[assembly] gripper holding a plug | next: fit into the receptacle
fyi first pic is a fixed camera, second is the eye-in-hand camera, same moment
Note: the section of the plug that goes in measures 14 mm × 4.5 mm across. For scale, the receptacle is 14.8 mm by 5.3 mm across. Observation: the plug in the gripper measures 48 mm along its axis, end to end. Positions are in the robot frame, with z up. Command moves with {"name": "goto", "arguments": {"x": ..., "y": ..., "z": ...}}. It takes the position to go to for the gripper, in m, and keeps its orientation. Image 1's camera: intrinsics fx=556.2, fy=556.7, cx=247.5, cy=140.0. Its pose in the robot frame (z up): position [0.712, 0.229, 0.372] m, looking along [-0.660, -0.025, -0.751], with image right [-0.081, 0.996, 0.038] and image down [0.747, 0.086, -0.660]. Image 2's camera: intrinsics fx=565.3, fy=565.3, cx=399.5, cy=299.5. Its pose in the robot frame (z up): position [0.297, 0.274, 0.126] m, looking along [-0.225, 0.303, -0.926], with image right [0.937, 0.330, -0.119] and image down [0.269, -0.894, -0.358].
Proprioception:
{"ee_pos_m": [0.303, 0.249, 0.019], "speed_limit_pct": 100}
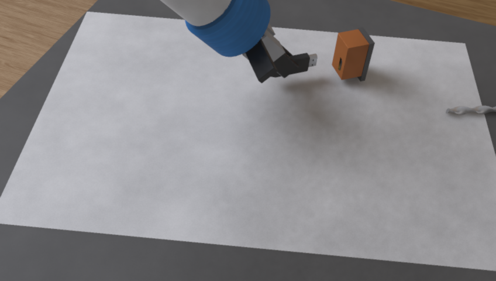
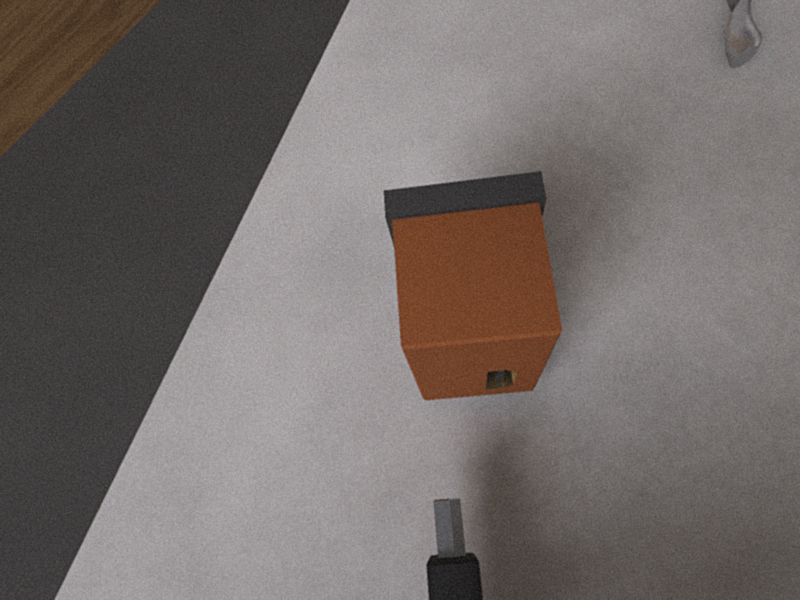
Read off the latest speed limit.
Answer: 100%
